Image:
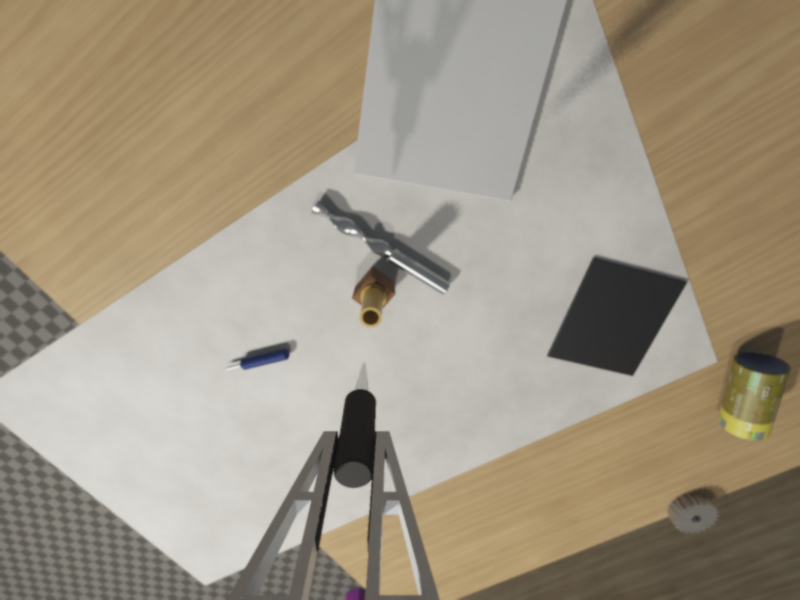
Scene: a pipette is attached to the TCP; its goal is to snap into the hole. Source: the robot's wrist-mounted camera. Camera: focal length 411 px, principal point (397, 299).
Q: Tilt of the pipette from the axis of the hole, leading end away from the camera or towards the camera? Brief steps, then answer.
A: If it were straight, the pipette would be seen about 33° from end-on
It's seen about 31° from end-on
Its rear end leans 33 - 31 = 2° towards the camera, so its leading end points away from the camera
Answer: Away
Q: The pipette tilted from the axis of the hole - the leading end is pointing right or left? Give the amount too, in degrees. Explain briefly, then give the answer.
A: Leading end at (364, 363)
50 mm back along its center line: (357, 432)
If it were straight, that would be at (354, 435)
The difference has a component of 2.7 px right
At about 2.64 px/mm, that's 2.7 / 2.64 = 1.0 mm
Its rear end leans asin(1.0 / 50) = 1° that way, so its leading end points left
Answer: 1 degree left
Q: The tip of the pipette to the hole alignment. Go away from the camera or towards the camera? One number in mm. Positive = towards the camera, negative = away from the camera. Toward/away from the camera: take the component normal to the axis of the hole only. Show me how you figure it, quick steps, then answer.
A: Leading end at (364, 363), hole at (370, 317)
Gap along the axis ≈ 54.0 mm
Pushed straight in, it lands at (370, 315)
Its miss has a component of 2.1 px towards the camera
Scale that way ≈ 1.46 px/mm
Offset = 2.1 / 1.46 = 1.4 mm
Answer: -1.4
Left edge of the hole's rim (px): (362, 316)
